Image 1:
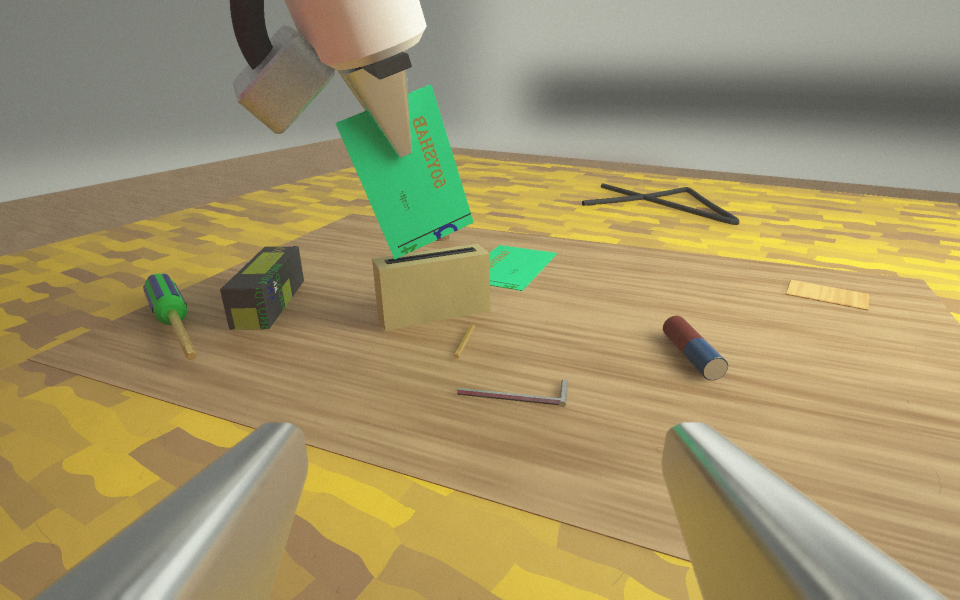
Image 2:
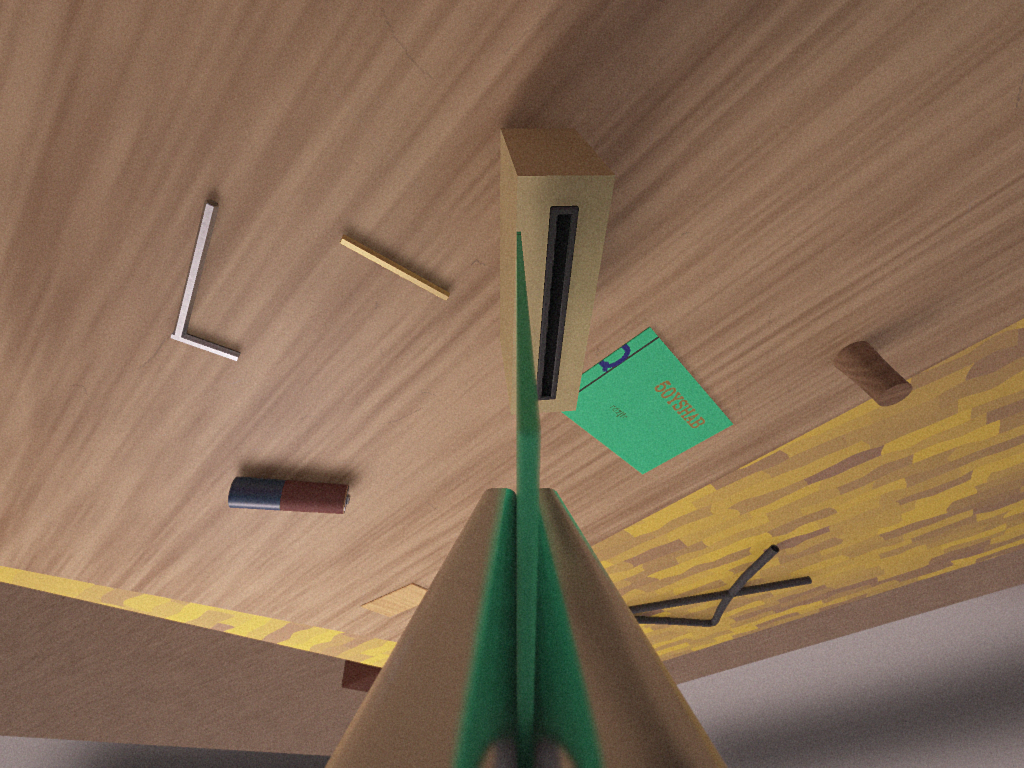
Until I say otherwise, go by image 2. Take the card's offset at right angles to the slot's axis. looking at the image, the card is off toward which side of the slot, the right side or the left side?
the left side
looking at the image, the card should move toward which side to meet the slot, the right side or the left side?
the right side
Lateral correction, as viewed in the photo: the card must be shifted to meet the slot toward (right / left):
Right
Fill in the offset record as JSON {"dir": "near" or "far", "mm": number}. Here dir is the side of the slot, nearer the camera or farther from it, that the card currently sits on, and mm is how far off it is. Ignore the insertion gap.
{"dir": "near", "mm": 3.7}
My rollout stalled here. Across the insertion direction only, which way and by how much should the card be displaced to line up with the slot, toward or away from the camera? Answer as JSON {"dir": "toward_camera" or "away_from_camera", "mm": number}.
{"dir": "away_from_camera", "mm": 3.7}
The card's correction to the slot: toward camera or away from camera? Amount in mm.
Away from camera, 3.7 mm.
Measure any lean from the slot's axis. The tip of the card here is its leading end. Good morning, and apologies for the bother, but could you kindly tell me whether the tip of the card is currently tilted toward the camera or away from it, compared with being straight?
Away
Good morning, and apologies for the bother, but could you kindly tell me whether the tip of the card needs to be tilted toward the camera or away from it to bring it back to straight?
Toward
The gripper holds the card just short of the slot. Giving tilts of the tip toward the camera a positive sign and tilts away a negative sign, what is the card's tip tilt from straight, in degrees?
-19°
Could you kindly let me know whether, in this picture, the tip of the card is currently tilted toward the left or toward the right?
The tip is tilted toward the right.
